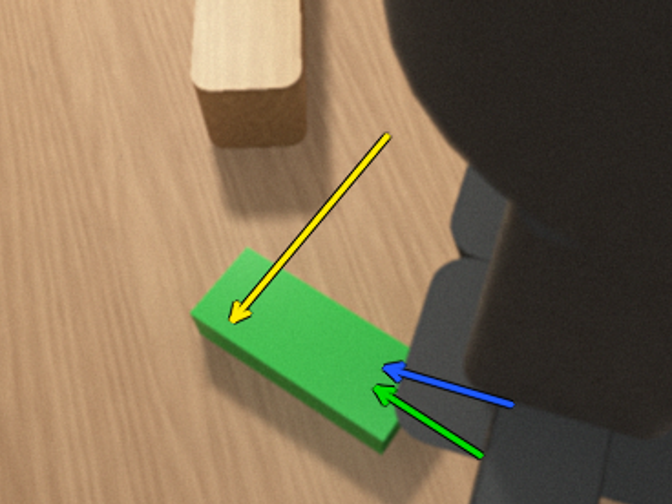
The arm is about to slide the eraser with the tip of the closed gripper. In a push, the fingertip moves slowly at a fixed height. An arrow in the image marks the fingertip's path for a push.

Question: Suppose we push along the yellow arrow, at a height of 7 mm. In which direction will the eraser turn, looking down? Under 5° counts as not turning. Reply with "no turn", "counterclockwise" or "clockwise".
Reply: counterclockwise
